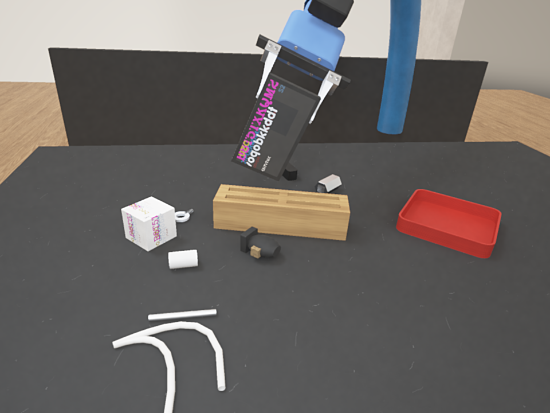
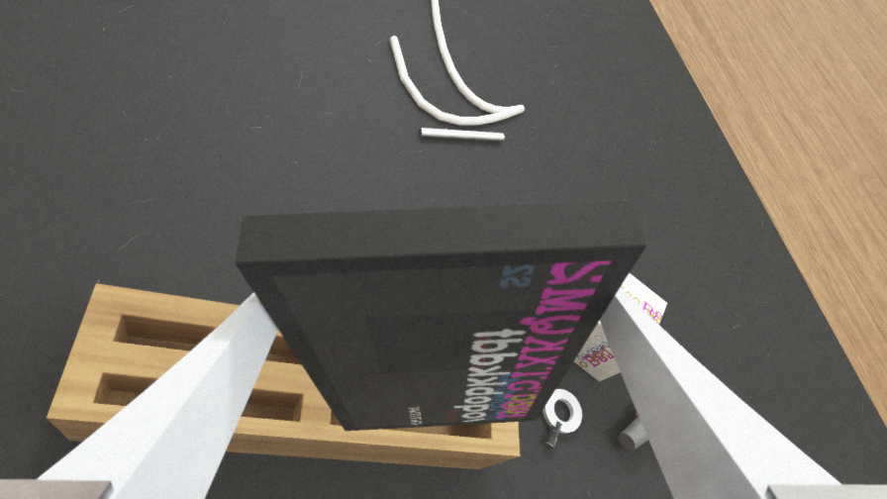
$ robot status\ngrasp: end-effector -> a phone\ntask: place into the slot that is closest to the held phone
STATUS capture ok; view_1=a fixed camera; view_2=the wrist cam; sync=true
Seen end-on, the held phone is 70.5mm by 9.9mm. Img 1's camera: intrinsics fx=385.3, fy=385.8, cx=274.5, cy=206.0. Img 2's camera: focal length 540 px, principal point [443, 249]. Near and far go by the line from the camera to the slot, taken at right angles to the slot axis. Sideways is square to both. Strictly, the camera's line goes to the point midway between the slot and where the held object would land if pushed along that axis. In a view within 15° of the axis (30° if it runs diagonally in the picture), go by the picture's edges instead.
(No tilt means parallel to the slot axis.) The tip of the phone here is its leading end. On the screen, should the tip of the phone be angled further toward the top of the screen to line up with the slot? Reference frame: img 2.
Yes

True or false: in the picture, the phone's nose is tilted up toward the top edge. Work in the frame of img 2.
False

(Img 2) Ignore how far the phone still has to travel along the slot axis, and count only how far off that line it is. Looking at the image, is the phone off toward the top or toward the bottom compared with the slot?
It's off toward the bottom of the image.

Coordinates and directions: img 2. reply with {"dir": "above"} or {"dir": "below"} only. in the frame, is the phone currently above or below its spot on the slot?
{"dir": "below"}

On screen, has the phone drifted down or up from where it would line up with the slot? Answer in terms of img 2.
Down

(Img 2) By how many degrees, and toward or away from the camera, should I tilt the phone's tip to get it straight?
18 degrees, toward the camera.

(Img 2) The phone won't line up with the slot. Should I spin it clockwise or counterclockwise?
Spin it 3° clockwise.

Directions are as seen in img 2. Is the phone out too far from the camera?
No

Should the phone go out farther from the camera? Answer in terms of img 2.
Yes

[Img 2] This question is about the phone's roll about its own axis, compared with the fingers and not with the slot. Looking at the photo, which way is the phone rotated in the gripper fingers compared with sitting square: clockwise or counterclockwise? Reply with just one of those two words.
counterclockwise
